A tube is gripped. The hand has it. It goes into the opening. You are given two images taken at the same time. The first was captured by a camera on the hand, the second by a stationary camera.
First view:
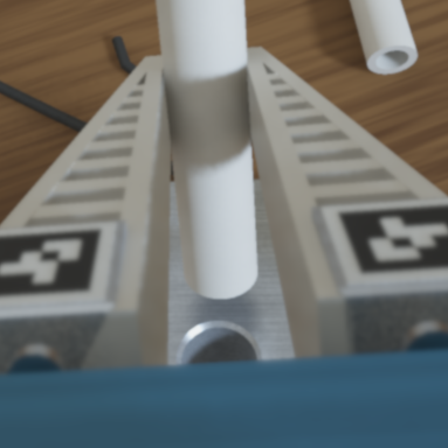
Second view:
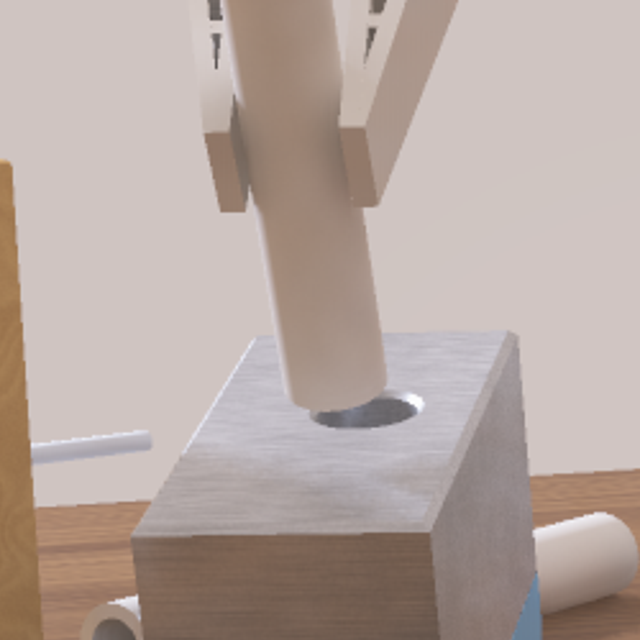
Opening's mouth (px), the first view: [218, 359]
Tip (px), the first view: [220, 271]
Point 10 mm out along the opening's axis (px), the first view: [216, 335]
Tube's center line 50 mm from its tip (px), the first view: [206, 83]
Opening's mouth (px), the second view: [366, 409]
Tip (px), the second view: [336, 383]
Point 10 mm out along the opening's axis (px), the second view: [360, 351]
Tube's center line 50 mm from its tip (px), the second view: [292, 106]
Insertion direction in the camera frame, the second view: [0.05, 0.91, 0.41]
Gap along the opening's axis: 10 mm
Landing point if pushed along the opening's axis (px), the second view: [342, 442]
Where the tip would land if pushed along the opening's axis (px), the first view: [222, 296]

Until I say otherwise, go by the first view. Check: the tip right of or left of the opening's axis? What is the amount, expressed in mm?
Right, 2 mm

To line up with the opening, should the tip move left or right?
Left

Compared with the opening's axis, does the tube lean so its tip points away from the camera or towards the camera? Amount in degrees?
Towards, 13°

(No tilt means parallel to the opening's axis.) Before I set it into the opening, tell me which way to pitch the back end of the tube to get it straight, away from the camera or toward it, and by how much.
Toward the camera by 13°

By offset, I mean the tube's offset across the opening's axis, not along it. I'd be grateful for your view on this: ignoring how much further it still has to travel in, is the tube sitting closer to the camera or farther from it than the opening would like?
farther

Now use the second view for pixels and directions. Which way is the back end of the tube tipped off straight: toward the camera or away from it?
The back end is tipped toward the camera.

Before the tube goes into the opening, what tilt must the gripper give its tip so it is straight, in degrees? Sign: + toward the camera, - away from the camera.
+13°
